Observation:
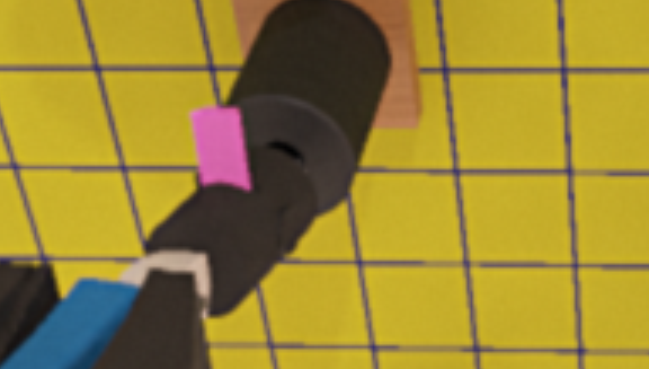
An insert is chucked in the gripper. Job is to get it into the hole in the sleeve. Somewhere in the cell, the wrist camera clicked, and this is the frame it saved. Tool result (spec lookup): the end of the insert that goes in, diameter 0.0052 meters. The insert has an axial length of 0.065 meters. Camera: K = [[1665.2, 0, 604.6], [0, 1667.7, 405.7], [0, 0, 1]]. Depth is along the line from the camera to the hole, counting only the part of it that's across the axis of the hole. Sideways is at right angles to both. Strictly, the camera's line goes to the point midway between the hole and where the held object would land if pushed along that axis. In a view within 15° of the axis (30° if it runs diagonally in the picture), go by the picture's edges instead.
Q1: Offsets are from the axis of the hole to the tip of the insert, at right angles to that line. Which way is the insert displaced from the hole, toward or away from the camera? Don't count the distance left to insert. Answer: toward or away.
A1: toward

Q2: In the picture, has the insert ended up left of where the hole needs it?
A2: No

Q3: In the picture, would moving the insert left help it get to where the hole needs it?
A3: Yes

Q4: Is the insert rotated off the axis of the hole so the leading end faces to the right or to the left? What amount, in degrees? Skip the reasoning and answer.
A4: 13 degrees right

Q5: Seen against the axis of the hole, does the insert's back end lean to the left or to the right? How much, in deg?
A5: 13 degrees left

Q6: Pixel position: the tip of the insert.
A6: [294, 168]

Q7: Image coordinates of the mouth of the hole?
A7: [281, 161]

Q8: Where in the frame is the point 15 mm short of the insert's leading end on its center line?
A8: [235, 229]

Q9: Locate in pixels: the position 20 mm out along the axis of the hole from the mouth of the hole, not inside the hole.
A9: [238, 266]

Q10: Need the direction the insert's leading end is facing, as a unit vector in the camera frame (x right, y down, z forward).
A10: [0.27, -0.53, 0.80]

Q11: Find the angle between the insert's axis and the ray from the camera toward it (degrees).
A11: 36

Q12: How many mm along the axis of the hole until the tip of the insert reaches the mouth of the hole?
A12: 1.6 mm

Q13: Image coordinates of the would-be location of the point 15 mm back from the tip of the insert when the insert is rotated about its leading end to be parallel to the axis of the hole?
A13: [264, 246]

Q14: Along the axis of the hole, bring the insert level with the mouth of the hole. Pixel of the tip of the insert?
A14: [297, 161]
